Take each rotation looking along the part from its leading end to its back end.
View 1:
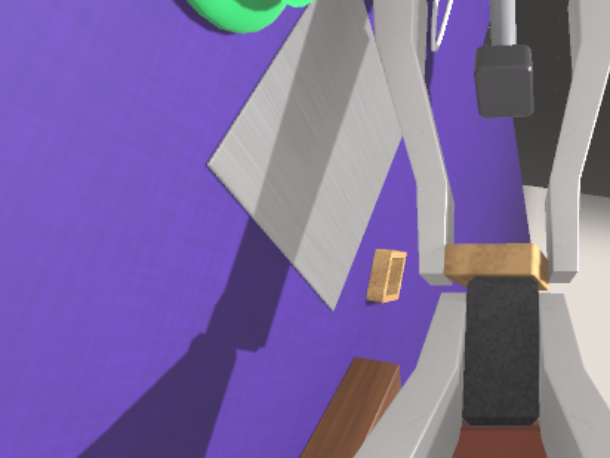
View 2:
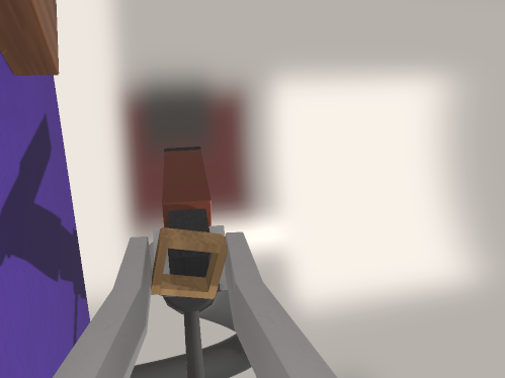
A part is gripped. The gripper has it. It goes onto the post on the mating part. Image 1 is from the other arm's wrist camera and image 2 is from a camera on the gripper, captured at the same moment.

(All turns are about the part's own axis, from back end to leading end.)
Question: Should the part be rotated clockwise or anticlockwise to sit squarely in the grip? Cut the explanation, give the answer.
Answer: Clockwise
